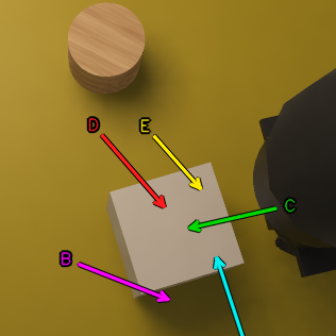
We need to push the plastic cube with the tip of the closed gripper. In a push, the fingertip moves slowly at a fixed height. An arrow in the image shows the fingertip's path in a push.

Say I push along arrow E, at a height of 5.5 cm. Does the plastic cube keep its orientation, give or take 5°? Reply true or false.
false
